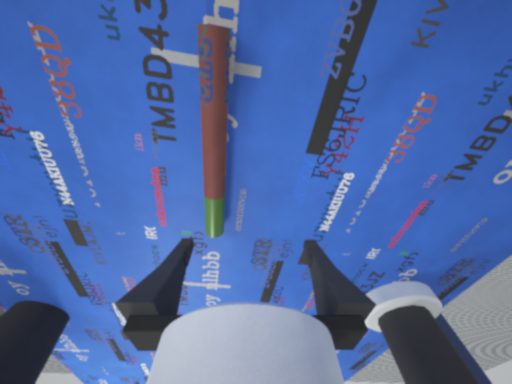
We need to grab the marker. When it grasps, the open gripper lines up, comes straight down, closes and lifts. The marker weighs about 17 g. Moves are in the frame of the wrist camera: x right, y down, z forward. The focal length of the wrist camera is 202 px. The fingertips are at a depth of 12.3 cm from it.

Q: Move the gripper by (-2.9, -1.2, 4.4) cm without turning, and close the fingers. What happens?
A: It's held firmly, and lifts cleanly.

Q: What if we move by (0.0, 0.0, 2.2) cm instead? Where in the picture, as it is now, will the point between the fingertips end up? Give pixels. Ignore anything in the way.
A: (250, 234)

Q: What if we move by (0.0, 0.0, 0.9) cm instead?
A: (249, 238)

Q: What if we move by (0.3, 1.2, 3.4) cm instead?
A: (254, 246)
